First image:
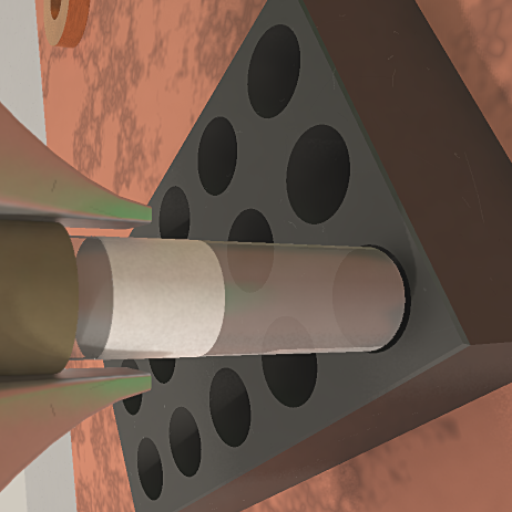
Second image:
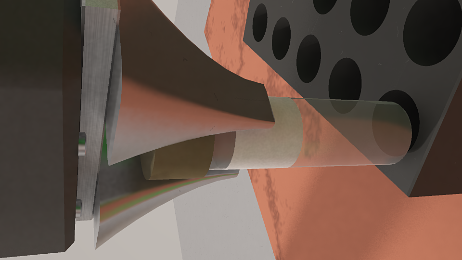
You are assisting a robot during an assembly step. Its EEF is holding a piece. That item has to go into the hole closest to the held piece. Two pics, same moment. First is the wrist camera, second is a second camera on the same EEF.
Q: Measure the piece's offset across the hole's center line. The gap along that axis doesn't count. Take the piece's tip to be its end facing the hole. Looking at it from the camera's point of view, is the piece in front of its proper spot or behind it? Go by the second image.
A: front
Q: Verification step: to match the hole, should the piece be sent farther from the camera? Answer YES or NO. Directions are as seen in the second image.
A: YES
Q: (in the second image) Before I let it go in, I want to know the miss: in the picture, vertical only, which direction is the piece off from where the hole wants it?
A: Down
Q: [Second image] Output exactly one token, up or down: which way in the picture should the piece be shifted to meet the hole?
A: up
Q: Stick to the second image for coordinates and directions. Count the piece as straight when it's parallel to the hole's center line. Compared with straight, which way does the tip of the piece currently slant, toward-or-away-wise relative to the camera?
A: Away from the camera
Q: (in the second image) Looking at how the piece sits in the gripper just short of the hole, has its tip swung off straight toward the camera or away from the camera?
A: Its tip has swung 2.2° away from the camera.
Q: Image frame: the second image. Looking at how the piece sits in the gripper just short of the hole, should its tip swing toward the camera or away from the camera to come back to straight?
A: Its tip should swing 2.2° toward the camera.
